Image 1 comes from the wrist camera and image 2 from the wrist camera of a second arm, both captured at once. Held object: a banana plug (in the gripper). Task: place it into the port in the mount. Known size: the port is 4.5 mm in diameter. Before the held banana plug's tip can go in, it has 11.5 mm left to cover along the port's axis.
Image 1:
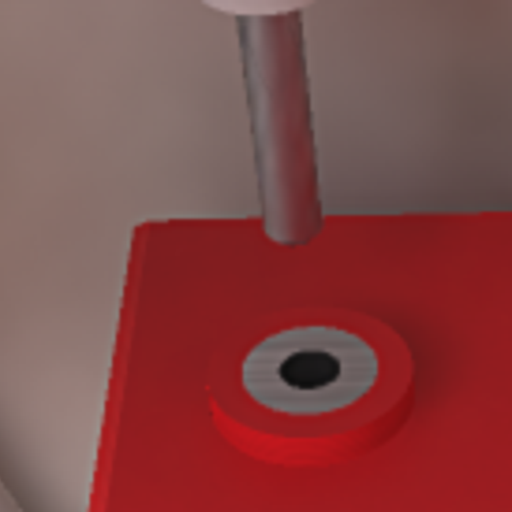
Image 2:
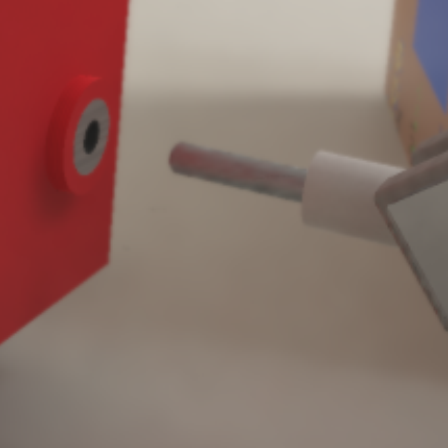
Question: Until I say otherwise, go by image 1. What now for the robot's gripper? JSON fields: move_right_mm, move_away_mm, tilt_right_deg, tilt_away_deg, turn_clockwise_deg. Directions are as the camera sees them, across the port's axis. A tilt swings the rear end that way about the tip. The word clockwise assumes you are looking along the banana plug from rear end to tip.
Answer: {"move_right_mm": 0.0, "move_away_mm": -0.1, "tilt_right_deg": 0, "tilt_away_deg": 0, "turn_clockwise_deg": 0}
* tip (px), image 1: (294, 233)
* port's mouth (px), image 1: (309, 370)
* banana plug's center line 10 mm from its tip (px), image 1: (278, 98)
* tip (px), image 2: (173, 156)
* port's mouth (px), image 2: (91, 136)
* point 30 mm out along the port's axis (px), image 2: (317, 189)
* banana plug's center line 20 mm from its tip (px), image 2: (330, 192)
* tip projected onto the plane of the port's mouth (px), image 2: (91, 137)
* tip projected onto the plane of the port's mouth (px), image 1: (309, 369)
